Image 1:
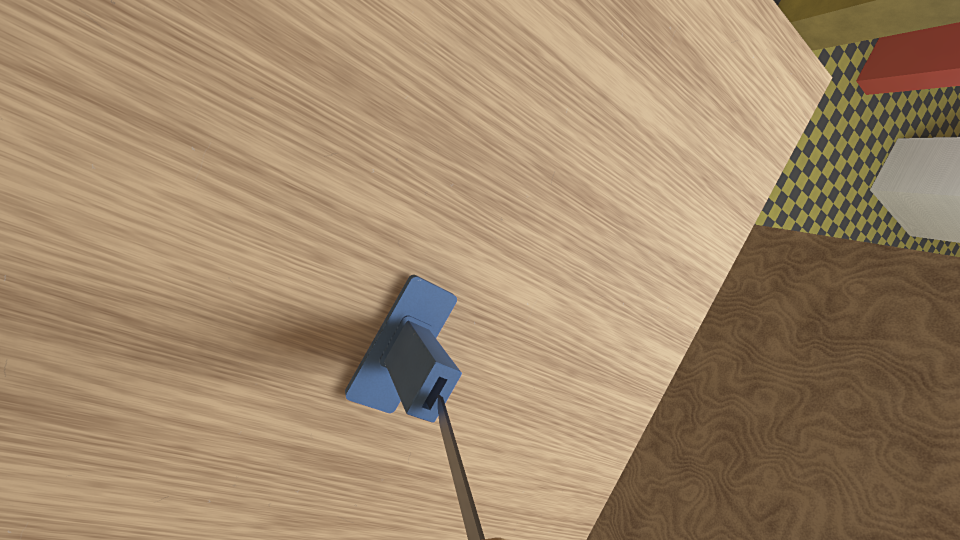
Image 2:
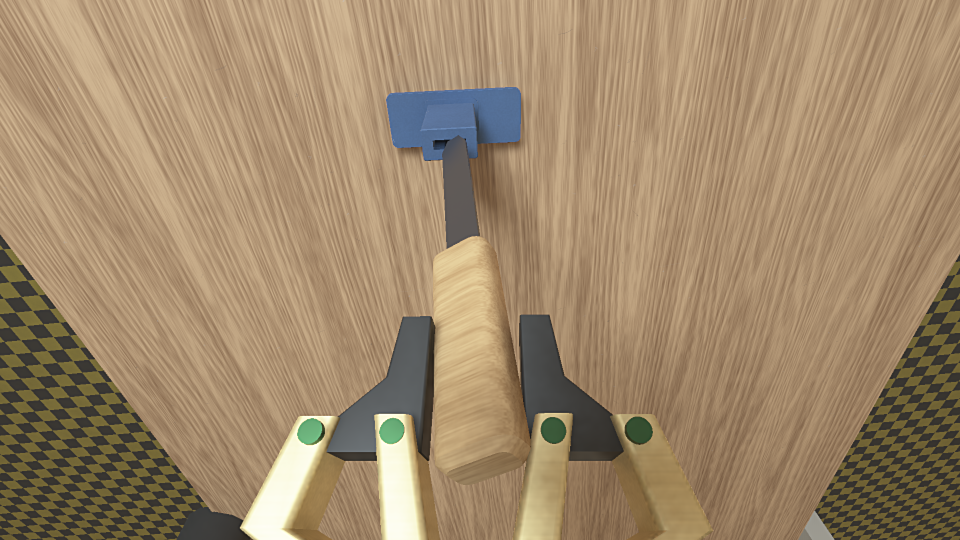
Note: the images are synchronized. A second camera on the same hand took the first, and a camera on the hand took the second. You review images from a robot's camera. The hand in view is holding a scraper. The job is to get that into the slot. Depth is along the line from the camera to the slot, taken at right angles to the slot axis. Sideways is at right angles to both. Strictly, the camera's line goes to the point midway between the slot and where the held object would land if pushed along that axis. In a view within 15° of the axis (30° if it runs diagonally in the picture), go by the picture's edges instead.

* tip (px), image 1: (438, 400)
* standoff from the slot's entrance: 0.8 mm
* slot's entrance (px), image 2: (449, 144)
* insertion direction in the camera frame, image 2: [-0.04, -0.53, 0.85]
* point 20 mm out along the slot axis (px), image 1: (451, 422)
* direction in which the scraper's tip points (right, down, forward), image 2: [-0.09, -0.65, 0.75]
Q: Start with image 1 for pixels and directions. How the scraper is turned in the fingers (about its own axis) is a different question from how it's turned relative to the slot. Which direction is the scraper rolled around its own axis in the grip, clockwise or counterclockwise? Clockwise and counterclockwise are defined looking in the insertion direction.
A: counterclockwise
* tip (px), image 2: (453, 138)
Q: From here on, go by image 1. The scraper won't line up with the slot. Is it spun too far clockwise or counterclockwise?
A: It's spun 29° too far counterclockwise.
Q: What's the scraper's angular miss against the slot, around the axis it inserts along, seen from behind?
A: 29 degrees counterclockwise
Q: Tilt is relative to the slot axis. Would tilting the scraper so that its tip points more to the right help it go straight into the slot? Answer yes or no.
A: no
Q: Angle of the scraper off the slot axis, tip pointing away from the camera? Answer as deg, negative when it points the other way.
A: 6
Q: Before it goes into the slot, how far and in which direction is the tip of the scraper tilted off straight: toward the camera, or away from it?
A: 6° away from the camera
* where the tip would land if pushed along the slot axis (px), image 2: (453, 138)
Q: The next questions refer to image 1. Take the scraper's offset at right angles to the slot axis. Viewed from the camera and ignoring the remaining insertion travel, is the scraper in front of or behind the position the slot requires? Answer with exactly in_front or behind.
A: behind
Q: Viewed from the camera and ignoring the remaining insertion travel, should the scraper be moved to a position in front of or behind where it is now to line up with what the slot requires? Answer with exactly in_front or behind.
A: in_front
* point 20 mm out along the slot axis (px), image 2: (448, 160)
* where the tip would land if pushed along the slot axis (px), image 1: (437, 399)
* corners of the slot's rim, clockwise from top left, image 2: (432, 140), (465, 138), (466, 148), (433, 150)
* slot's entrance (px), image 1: (434, 393)
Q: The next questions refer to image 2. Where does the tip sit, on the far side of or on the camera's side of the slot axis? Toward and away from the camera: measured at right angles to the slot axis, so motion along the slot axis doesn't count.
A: camera's side
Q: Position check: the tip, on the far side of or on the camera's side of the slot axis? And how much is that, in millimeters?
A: 2.6 mm to the camera's side
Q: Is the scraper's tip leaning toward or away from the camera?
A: It's leaning toward the camera.
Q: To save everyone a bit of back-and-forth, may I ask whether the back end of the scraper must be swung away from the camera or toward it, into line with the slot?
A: Toward
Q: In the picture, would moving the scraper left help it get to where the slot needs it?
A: Yes
